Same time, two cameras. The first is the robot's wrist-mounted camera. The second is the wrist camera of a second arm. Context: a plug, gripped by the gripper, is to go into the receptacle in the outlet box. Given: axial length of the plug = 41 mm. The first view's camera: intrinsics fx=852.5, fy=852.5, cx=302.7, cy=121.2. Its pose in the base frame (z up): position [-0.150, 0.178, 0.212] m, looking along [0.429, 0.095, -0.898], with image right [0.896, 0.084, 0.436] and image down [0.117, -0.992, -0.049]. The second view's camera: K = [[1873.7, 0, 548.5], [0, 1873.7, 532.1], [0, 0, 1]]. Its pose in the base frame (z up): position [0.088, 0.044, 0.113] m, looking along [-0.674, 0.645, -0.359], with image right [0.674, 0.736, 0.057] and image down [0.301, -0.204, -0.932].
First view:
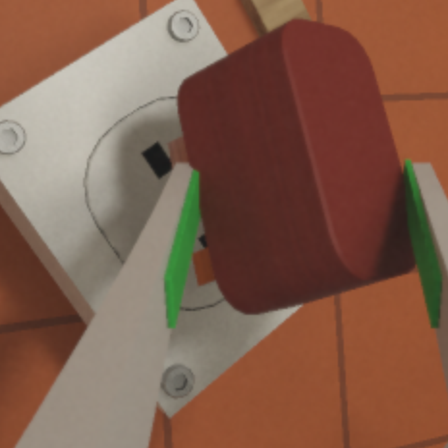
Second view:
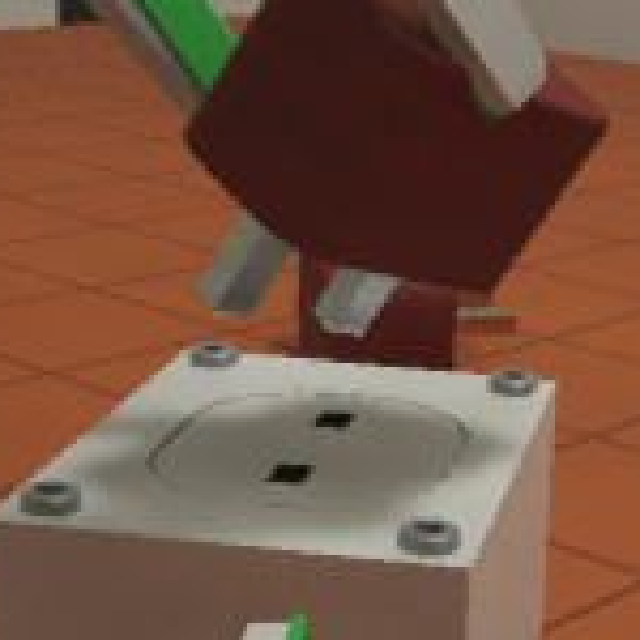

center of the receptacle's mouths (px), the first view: (186, 203)
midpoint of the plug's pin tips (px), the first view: (188, 213)
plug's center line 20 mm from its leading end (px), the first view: (263, 182)
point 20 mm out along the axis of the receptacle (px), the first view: (219, 207)
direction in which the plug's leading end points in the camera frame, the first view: [-0.75, 0.34, 0.57]
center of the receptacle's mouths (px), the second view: (313, 445)
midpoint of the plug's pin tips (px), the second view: (280, 316)
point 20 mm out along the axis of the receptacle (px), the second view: (315, 288)
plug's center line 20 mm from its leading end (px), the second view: (367, 183)
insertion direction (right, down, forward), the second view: [-0.06, 0.93, 0.36]
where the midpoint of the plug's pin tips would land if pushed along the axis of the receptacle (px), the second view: (279, 438)
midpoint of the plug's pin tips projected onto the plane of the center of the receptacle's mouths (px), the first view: (164, 210)
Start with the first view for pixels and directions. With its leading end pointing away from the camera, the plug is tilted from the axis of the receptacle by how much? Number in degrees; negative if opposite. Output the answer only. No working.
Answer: -24
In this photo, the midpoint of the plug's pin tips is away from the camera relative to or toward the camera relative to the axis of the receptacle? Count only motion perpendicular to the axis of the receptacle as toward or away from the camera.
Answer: toward
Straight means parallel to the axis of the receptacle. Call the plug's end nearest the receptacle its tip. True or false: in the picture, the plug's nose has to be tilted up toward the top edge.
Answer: True
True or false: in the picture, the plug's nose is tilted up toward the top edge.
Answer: False
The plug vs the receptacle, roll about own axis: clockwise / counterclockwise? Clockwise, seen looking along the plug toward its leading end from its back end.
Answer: clockwise
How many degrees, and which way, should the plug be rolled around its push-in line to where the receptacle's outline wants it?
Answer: 30° counterclockwise.
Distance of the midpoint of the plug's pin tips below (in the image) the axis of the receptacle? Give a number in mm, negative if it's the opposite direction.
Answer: +2.1
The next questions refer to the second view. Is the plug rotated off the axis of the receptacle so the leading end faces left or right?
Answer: left
